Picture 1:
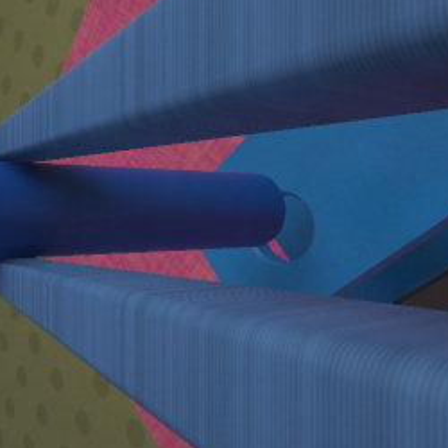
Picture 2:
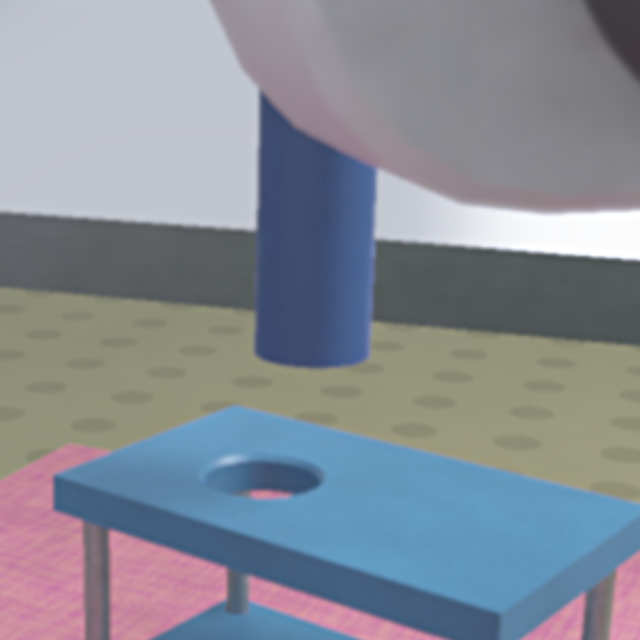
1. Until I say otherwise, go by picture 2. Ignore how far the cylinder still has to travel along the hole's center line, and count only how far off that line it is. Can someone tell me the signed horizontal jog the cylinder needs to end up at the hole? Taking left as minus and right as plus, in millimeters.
-8.1 mm
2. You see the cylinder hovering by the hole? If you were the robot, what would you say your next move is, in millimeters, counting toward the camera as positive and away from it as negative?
-8.2 mm
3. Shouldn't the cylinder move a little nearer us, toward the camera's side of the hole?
No
